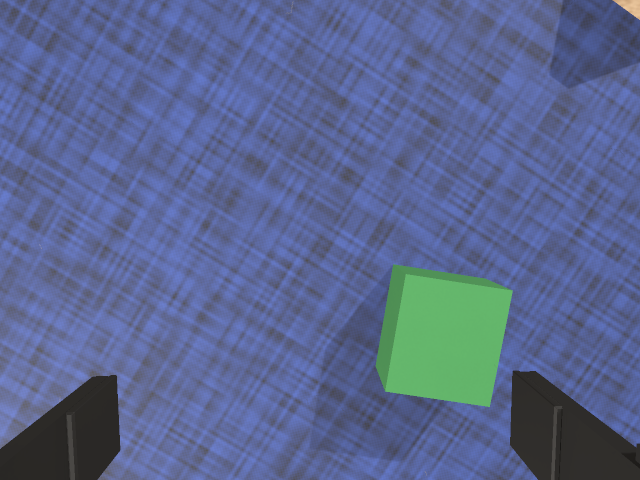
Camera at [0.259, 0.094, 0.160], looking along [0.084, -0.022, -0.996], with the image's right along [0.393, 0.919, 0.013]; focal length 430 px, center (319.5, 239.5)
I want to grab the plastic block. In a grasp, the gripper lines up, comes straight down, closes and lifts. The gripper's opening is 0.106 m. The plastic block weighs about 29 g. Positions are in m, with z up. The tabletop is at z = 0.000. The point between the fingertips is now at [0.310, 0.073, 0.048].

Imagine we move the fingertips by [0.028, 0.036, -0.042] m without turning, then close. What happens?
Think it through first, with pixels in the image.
Open fingertips: [292, 386] and [576, 383]
Their height above the table: 0.006 m
Way in: clear.
The fingers overlap it by 0.017 m from their tips.
Width at the pads: 0.036 m
Once gripped, the pads press on it head-on.
Weight: about 29 g
Center of mass: [438, 331], 0.018 m horizontally from the middle of where it's gripped
The pads can hold that.
Answer: It's held firmly, and lifts cleanly.

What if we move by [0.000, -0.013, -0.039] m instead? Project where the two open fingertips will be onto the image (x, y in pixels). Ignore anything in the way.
[136, 373] and [428, 370]

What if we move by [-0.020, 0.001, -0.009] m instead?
[105, 334] and [473, 330]
